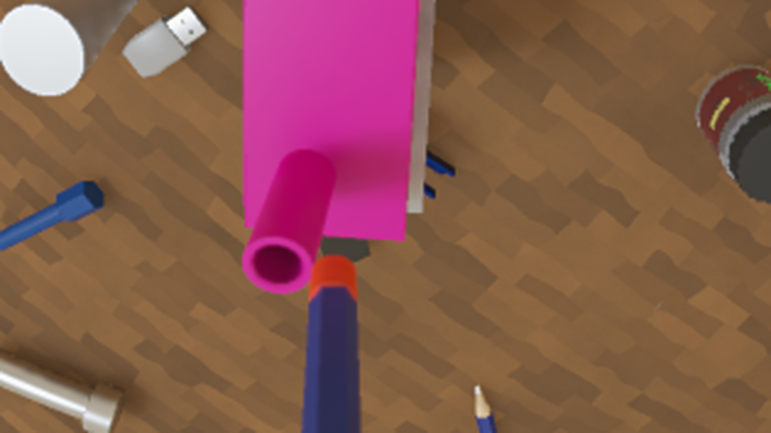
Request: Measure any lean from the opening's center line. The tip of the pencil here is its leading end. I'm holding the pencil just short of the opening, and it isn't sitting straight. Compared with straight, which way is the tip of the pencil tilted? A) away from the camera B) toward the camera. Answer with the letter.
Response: A
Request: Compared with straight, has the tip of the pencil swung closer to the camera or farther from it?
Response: farther
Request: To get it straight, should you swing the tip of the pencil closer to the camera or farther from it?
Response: closer
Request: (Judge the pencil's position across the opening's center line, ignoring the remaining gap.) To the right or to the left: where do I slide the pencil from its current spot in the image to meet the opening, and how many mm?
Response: To the left, 11 mm
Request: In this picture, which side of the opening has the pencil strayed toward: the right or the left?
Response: It has strayed toward the right.
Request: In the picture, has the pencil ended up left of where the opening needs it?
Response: No
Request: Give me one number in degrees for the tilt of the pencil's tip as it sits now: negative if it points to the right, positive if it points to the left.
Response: +6°
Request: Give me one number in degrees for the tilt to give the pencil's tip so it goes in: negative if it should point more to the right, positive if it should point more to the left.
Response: -6°
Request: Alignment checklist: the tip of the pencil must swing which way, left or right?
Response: right
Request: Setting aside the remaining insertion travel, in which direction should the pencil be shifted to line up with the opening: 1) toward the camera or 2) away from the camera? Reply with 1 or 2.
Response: 2
